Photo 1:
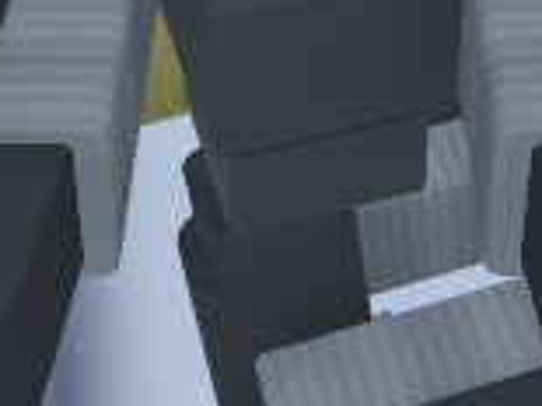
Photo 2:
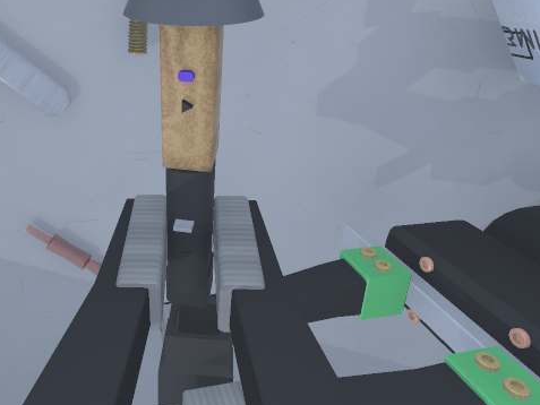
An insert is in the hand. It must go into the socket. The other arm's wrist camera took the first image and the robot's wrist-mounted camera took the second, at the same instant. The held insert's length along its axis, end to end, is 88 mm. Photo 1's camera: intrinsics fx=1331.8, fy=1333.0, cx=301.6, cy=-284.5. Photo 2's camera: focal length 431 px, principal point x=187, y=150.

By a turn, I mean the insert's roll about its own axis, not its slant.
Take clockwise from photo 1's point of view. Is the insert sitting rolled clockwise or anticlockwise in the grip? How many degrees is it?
10° anticlockwise

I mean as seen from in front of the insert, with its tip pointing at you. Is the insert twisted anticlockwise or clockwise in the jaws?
anticlockwise

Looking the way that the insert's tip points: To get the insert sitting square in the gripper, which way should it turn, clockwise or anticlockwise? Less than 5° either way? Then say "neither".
anticlockwise

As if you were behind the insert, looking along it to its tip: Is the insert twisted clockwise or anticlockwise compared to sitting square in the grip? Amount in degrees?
10° clockwise
